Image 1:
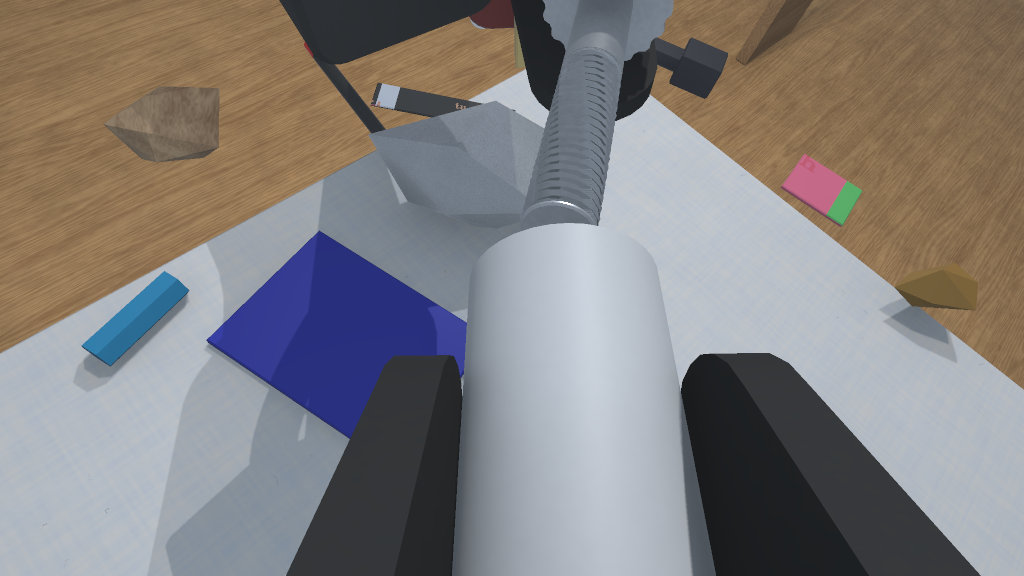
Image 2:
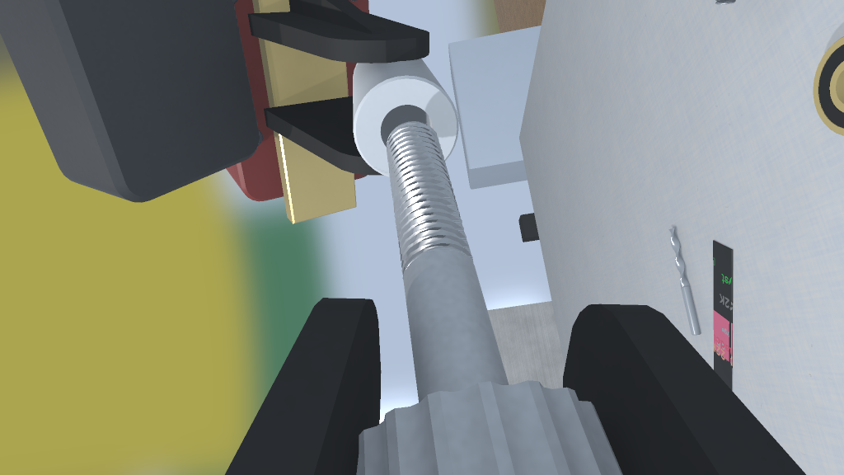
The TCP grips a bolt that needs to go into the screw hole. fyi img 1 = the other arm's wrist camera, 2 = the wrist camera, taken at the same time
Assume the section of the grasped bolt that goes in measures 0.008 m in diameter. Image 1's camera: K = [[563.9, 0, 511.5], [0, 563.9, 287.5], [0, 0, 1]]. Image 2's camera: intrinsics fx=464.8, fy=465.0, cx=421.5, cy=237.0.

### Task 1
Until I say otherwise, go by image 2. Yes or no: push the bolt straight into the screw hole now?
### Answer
No. Swing the bolt's tail end 4° right and 11° towards the camera, pivoting on its leading end. Then guide it straight in.
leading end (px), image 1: [557, 231]
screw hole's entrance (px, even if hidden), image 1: [562, 283]
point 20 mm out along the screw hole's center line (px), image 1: [553, 142]
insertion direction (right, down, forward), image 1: [0.00, 0.80, -0.59]
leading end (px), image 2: [412, 144]
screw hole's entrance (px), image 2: [407, 131]
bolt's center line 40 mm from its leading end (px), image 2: [462, 386]
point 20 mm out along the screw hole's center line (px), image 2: [423, 181]
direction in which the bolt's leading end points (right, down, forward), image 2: [-0.12, -0.67, 0.73]
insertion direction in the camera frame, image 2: [-0.13, -0.51, 0.85]
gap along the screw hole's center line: 7 mm
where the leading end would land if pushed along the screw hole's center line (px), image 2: [407, 130]
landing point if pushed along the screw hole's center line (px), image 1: [560, 284]
